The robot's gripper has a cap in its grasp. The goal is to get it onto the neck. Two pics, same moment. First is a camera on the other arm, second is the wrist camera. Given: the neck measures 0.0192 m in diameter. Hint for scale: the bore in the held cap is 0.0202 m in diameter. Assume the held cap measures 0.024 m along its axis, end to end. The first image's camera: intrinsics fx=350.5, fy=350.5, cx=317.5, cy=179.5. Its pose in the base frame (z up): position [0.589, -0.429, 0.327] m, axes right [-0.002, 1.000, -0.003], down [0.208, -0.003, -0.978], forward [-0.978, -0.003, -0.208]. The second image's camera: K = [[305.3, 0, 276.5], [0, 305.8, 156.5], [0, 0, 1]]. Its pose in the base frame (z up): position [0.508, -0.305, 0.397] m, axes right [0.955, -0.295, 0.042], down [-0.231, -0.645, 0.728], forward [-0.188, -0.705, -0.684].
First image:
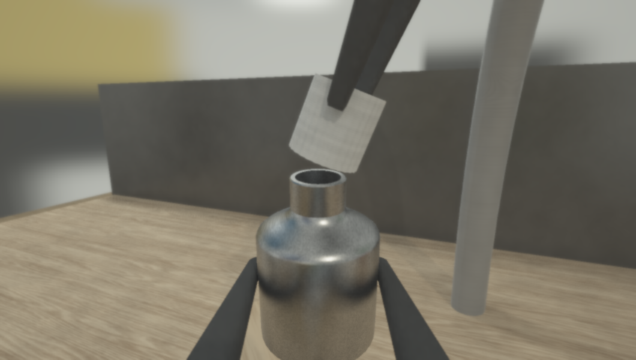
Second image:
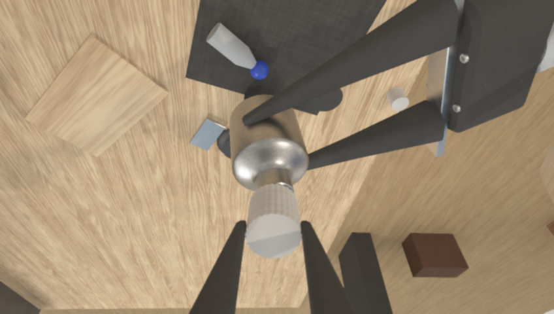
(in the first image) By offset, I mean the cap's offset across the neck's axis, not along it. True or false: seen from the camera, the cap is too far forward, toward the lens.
False
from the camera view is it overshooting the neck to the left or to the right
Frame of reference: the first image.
to the right
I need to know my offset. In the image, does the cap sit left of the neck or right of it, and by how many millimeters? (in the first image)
Right of it, 1.7 mm
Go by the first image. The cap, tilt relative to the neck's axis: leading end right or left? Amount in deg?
21° left
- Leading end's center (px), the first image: [323, 157]
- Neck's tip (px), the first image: [318, 176]
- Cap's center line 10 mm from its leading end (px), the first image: [334, 129]
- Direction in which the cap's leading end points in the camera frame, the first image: [-0.36, 0.89, 0.27]
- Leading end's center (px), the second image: [273, 204]
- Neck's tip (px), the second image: [276, 195]
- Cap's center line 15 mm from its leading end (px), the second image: [273, 223]
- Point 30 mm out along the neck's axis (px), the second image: [285, 248]
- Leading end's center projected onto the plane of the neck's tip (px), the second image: [271, 194]
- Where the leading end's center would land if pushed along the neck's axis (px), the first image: [322, 175]
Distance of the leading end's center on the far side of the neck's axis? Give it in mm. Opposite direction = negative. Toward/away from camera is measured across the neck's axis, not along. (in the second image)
-1.3
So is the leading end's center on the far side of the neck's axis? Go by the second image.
No
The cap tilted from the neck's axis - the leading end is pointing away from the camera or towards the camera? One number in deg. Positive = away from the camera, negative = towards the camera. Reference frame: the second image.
20
